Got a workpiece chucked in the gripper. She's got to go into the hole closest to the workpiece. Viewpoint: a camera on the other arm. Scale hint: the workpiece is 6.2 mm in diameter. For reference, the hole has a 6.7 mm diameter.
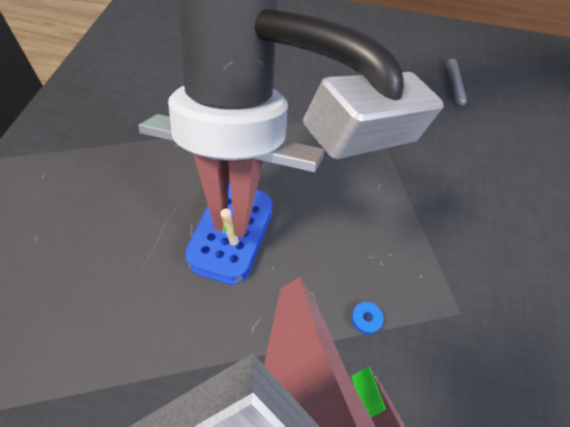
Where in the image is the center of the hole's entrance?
[239, 245]
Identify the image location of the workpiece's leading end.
[234, 241]
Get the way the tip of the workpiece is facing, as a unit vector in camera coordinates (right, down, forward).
[0.05, 0.58, 0.81]
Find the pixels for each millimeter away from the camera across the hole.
1.2
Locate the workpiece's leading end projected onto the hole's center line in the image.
[239, 240]
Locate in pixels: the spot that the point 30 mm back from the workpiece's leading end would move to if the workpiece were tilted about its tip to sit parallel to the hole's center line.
[231, 220]
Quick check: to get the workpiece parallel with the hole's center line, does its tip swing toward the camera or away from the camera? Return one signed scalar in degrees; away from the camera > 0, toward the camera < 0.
4
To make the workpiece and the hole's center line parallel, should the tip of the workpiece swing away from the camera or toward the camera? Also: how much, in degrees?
away, 4°
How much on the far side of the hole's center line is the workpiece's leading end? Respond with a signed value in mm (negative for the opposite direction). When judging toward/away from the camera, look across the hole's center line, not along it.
-0.8
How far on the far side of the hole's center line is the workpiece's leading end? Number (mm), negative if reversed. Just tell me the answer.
-0.8
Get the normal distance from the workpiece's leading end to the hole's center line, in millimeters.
3.9 mm
